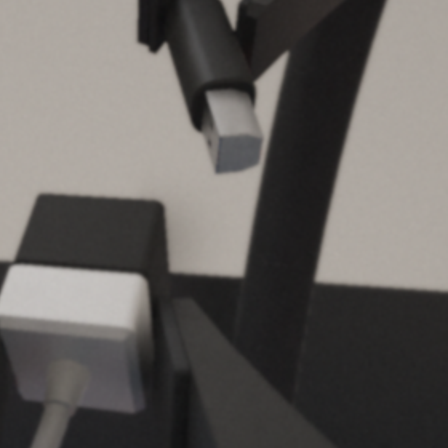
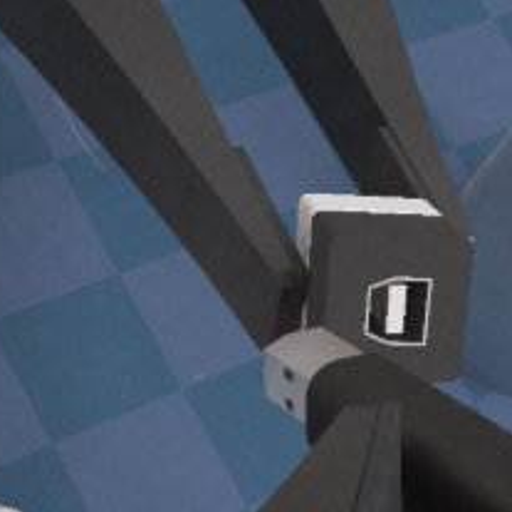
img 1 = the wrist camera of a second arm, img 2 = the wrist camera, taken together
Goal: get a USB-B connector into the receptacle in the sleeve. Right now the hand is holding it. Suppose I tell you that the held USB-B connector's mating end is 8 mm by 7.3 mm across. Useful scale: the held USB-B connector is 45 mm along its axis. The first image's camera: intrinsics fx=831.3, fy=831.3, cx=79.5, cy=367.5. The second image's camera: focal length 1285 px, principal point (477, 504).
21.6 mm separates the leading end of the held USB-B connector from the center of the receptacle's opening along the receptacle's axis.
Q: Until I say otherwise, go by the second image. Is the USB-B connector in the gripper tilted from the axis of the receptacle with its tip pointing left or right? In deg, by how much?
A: left, 19°
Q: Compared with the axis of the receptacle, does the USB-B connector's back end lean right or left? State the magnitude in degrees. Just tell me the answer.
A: right, 19°
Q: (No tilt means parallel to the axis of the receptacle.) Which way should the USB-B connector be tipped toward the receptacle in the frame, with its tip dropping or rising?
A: dropping
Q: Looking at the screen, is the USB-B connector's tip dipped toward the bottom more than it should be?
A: No
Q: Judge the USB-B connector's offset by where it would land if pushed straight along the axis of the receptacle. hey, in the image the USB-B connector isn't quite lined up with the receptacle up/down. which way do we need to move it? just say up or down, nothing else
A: down
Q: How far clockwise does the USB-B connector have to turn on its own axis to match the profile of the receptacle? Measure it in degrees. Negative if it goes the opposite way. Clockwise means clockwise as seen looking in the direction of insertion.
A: 6
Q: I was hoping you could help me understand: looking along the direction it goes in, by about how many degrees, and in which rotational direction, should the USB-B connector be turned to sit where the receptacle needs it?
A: 6° clockwise
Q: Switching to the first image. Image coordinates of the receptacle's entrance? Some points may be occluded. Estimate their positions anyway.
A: (106, 244)
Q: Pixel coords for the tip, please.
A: (240, 154)
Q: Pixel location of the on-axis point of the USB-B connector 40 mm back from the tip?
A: (193, 19)
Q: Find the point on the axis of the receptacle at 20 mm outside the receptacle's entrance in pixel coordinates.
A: (131, 155)
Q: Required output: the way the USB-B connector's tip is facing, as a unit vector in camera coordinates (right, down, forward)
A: [0.11, 0.80, -0.60]
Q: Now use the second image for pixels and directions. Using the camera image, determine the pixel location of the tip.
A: (292, 365)
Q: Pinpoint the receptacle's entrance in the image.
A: (397, 311)
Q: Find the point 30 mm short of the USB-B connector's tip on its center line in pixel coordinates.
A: (445, 468)
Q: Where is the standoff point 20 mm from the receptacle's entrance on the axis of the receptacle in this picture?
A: (438, 362)
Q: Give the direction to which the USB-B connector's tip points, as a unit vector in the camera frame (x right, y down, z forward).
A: [-0.59, -0.41, 0.69]
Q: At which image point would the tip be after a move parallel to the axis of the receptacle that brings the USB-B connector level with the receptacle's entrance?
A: (263, 308)
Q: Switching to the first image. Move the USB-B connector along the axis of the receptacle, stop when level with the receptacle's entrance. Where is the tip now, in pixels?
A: (222, 252)
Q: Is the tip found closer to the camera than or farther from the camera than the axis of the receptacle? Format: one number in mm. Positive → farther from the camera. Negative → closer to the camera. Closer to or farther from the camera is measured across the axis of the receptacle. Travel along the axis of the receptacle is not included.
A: -3.7
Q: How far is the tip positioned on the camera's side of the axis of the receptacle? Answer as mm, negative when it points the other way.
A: 3.7
